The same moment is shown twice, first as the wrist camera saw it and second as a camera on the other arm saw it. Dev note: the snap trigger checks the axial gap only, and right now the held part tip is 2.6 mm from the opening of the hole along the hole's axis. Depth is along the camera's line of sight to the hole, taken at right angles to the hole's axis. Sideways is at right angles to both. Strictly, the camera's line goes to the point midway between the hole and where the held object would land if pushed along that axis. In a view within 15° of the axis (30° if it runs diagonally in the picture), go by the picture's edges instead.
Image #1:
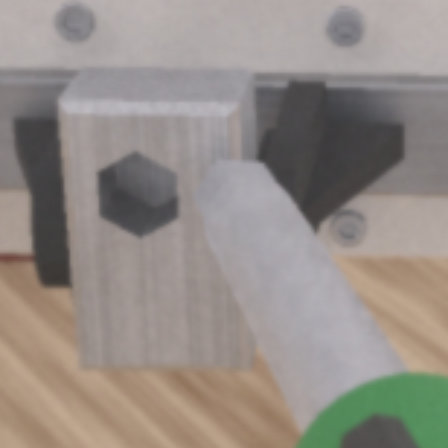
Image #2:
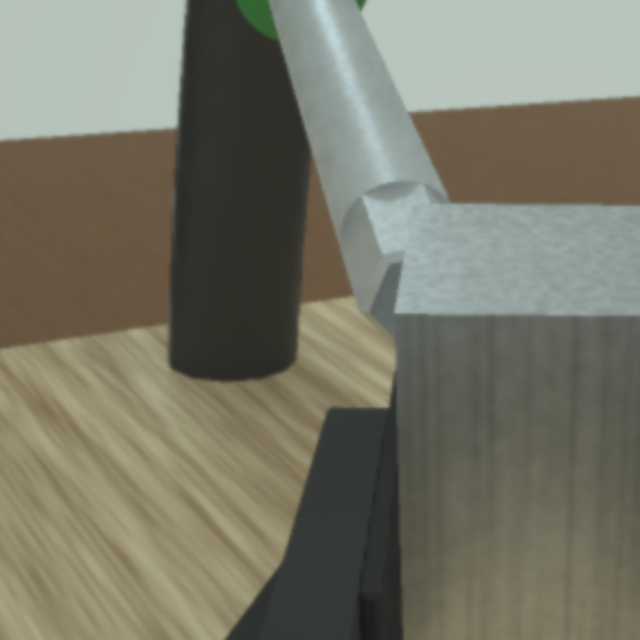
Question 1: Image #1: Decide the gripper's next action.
Swing the held part's rear end 12° left and 8° farther from the camera, pivoting on its tip. Roll it 23° clockwise, as seen from its rear end. Move the held part 8.9 mm left and 4.9 mm farther from the camera. Then slide it straight in.
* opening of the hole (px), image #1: [138, 195]
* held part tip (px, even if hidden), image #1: [236, 197]
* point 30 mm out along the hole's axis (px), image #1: [86, 294]
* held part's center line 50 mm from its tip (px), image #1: [329, 356]
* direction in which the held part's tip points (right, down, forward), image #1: [-0.29, -0.36, 0.89]
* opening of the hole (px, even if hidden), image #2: [574, 328]
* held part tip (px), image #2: [424, 300]
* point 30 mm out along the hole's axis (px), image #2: [561, 163]
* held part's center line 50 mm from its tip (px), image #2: [331, 56]
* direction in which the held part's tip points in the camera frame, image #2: [0.25, 0.43, -0.87]
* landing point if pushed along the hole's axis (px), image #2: [421, 318]
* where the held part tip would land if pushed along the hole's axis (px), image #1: [238, 189]
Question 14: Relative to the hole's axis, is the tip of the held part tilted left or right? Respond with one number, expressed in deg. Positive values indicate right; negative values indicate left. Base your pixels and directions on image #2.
+14
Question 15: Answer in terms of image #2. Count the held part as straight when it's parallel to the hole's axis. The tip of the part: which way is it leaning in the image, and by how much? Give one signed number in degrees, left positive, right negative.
-14°
